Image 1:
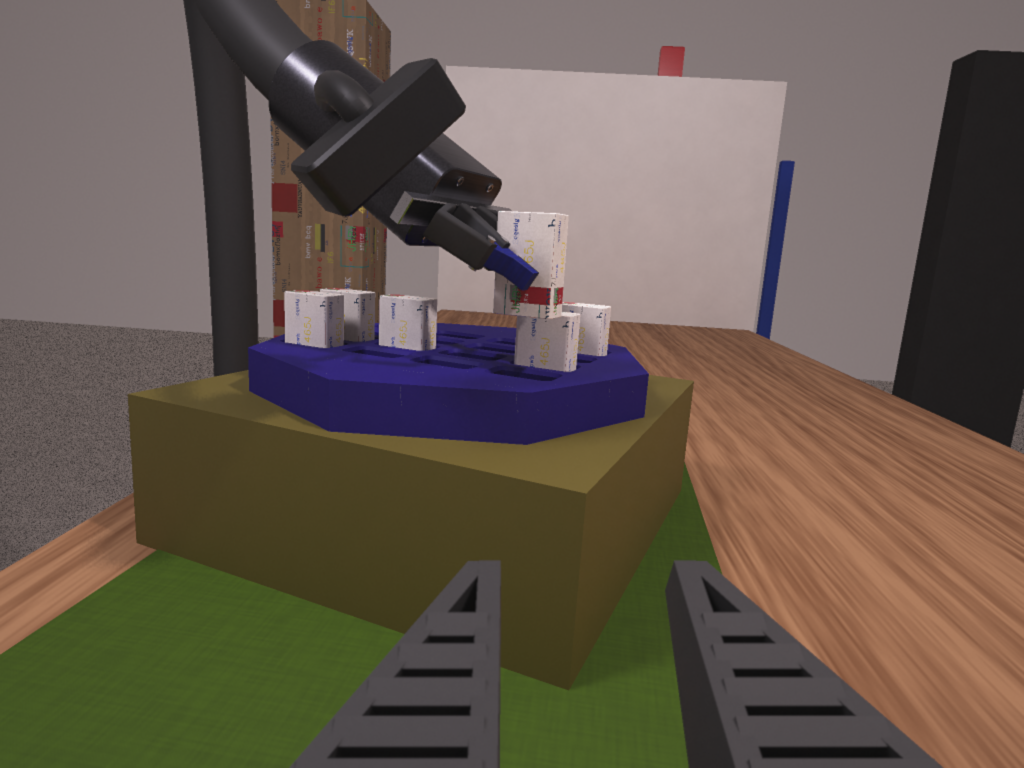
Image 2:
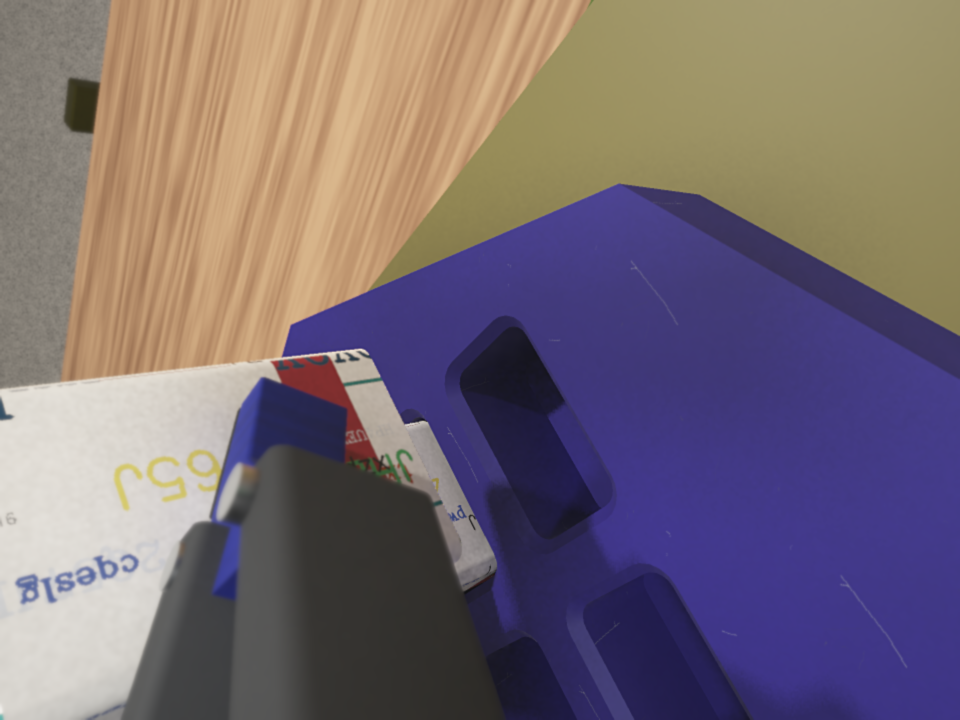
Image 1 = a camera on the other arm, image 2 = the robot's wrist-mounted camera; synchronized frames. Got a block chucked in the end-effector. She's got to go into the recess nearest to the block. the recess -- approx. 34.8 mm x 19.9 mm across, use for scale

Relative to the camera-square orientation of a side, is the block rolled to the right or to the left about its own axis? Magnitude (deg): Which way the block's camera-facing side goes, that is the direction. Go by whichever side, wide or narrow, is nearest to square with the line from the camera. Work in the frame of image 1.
Left, 22 degrees
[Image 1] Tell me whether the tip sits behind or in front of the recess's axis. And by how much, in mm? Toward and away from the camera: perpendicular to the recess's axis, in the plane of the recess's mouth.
Behind, 0.1 mm
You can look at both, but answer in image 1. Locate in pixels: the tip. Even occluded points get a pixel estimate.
(527, 315)
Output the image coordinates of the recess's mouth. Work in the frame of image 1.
(523, 373)
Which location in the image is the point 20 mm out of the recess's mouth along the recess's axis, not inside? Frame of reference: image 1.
(525, 335)
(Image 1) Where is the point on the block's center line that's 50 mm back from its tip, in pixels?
(533, 216)
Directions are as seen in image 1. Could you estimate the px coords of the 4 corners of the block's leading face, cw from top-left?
(491, 313), (505, 310), (562, 316), (550, 319)
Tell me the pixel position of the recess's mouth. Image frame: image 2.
(522, 434)
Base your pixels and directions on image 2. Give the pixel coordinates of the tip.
(382, 472)
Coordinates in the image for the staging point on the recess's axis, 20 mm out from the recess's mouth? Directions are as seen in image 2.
(438, 456)
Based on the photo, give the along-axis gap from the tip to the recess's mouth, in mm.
30.9 mm
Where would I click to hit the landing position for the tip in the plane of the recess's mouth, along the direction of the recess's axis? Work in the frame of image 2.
(522, 434)
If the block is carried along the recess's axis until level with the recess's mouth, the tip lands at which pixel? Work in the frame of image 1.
(523, 373)
